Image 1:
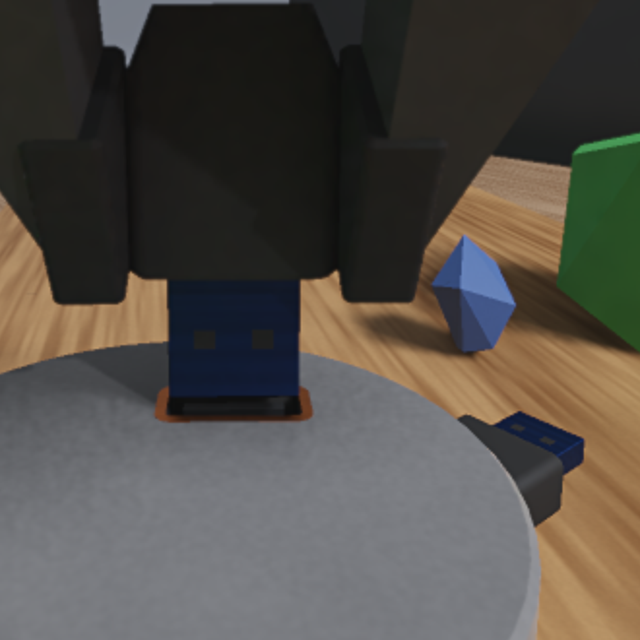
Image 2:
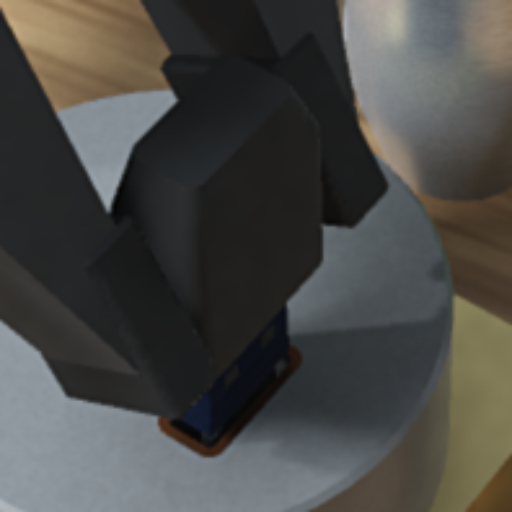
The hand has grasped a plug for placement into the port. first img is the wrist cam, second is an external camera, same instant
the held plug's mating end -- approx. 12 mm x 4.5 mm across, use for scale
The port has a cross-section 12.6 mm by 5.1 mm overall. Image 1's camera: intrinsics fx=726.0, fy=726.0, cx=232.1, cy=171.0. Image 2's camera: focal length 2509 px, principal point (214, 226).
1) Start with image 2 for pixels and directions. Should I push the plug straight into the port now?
Yes. It's lined up and straight, so guide it straight in.
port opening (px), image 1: (233, 402)
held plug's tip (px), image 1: (234, 387)
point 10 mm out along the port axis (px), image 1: (233, 301)
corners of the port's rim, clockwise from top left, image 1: (169, 390), (298, 390), (302, 415), (164, 416)
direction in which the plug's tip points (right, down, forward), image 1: [0.01, 0.99, 0.17]
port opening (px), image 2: (230, 390)
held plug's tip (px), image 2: (232, 382)
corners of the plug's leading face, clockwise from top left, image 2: (251, 327), (291, 350), (211, 439), (171, 415)
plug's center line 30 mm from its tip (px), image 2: (215, 163)
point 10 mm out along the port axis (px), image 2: (225, 322)
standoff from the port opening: 1 mm
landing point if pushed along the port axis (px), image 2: (232, 392)
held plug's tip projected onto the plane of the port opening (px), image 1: (234, 401)
